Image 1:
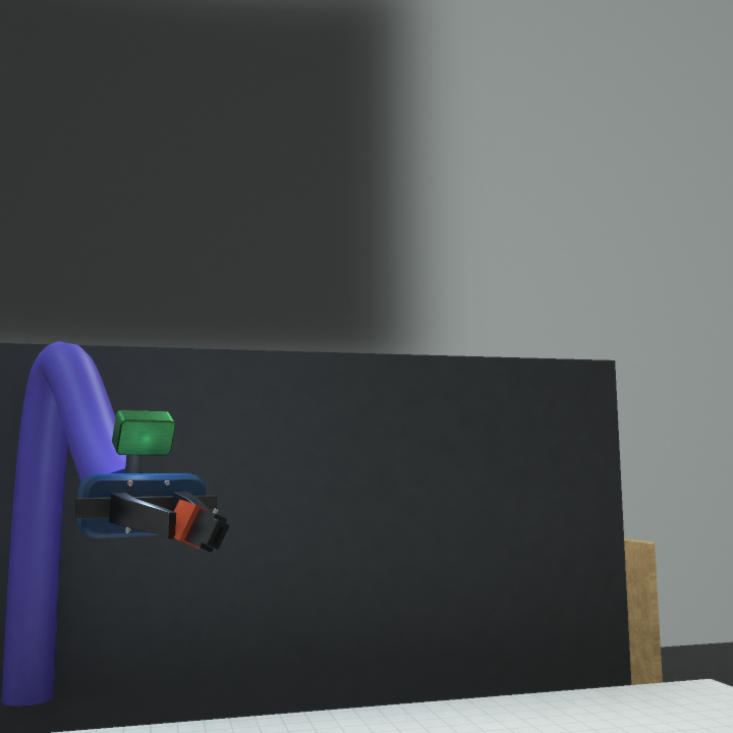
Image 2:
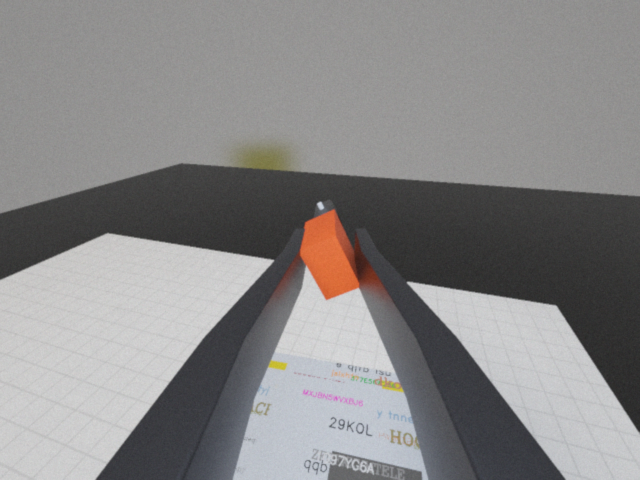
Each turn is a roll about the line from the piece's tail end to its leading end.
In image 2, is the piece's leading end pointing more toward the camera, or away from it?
away
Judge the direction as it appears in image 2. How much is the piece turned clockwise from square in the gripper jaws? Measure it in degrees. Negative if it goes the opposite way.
-25
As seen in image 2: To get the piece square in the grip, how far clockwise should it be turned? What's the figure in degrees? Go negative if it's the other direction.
25
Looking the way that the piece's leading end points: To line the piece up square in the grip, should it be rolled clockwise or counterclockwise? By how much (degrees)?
25° clockwise
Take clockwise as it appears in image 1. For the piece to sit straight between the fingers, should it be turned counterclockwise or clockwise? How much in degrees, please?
25° counterclockwise
